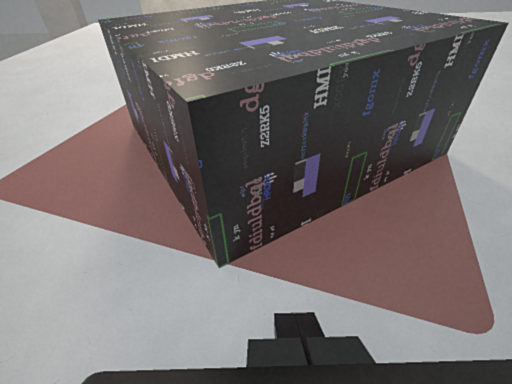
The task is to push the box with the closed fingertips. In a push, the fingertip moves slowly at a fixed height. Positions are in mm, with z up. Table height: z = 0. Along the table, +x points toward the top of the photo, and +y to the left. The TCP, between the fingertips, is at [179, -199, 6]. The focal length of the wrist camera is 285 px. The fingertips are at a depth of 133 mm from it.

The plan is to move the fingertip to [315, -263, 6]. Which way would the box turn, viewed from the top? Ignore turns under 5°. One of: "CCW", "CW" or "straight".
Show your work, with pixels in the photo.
The push goes from [293, 321] to [354, 157].
In the photo, it goes mostly up.
The center of mass is at [274, 87]. Projected to the push's height, it's at [274, 133].
The push's line passes right of the center of mass.
Pushing up, right of the center of mass, turns it counterclockwise.
Answer: CCW
